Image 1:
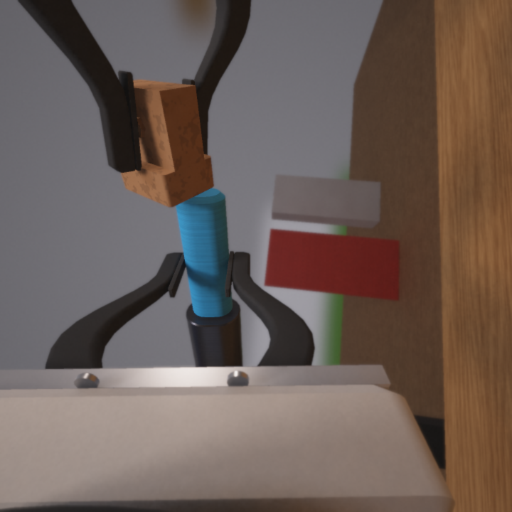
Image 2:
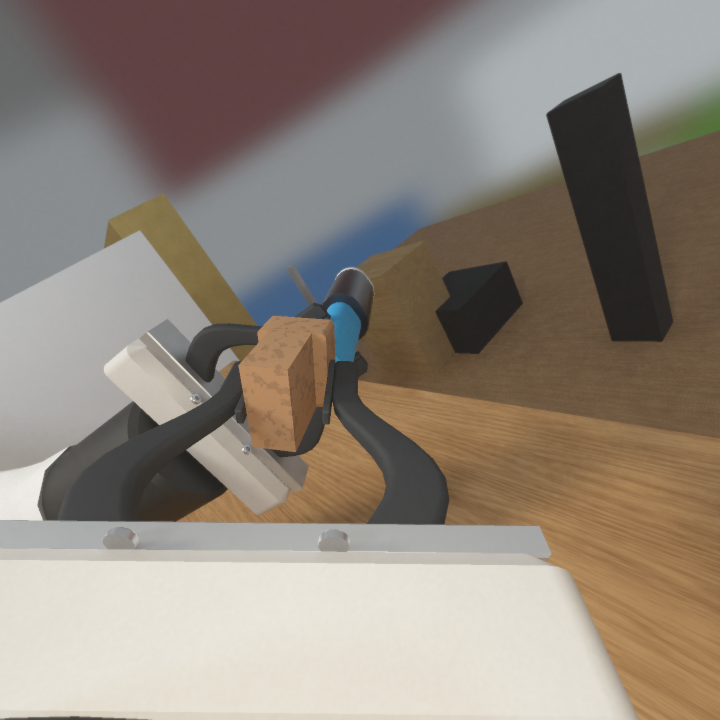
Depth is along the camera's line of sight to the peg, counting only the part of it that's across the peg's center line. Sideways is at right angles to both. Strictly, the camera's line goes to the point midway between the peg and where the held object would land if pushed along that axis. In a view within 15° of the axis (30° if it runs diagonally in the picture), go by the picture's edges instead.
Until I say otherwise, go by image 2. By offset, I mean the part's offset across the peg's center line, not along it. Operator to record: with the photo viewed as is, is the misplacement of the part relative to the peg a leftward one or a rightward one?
Leftward
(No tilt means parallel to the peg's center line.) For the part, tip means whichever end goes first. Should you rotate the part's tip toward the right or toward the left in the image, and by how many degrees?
Toward the left, 3°
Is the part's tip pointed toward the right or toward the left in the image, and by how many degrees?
Toward the right, 3°
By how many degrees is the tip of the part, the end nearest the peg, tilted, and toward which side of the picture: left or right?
3° to the right
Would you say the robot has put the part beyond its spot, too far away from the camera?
No
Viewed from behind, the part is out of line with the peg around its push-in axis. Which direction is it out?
Clockwise
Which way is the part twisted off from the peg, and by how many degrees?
Clockwise, 37°
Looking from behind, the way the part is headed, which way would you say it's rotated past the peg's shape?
Clockwise.
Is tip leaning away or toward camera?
toward
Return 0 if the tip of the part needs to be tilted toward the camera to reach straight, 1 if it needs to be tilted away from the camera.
1
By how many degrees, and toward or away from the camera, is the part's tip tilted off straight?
5 degrees, toward the camera.
